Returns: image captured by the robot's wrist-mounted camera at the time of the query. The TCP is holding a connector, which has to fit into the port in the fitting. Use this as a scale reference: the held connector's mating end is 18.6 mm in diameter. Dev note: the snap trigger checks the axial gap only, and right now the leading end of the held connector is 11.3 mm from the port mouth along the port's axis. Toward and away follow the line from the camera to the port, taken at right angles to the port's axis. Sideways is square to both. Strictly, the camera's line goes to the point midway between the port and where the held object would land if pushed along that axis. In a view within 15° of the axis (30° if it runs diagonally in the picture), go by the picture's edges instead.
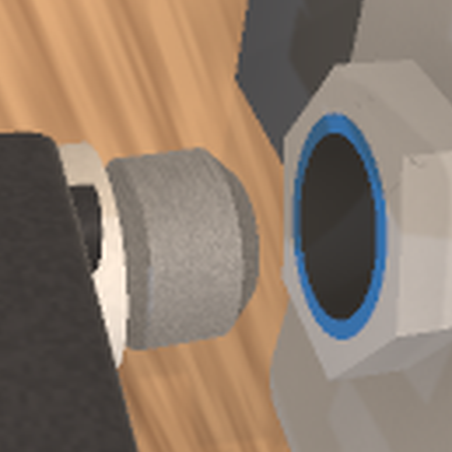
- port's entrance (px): (335, 226)
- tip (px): (234, 237)
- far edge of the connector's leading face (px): (212, 239)
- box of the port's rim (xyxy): [299, 132, 377, 320]
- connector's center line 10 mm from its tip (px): (135, 253)
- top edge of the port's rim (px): (329, 133)
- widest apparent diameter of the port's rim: 188 px
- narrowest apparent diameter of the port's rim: 77 px
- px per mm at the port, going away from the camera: 4.0
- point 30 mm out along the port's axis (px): (43, 247)
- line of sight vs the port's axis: 66°
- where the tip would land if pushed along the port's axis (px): (339, 228)
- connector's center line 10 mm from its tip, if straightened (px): (134, 244)
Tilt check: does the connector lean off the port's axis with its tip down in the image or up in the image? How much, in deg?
up, 5°
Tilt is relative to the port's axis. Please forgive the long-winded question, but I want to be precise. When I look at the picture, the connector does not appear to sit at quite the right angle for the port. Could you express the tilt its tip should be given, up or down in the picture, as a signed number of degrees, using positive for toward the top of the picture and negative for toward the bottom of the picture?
-5°
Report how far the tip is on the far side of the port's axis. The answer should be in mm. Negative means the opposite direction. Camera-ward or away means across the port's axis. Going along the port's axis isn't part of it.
-1.0
